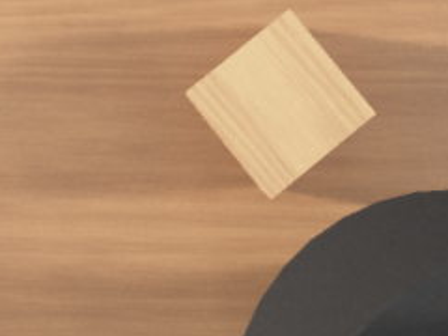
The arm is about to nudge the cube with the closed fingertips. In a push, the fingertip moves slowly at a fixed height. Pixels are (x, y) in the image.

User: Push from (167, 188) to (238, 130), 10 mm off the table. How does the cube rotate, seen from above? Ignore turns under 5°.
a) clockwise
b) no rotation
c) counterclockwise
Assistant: b
